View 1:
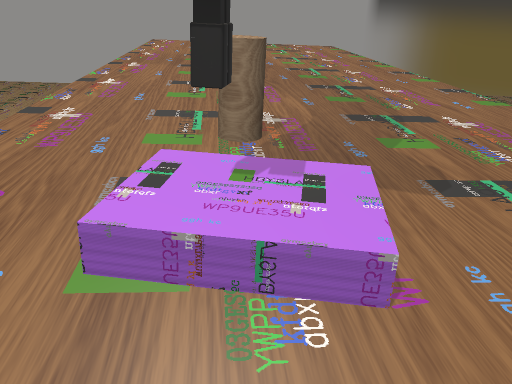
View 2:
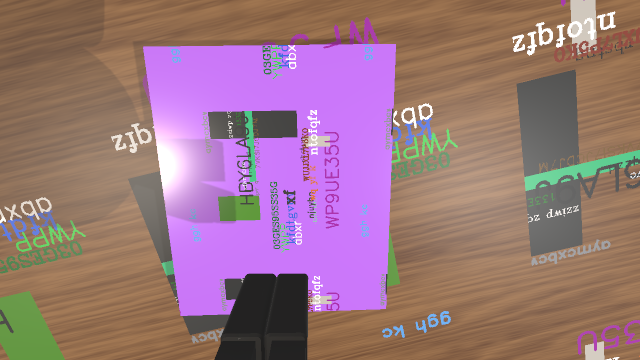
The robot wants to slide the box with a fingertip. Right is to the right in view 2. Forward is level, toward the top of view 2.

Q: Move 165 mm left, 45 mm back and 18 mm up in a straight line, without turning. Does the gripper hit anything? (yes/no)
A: no
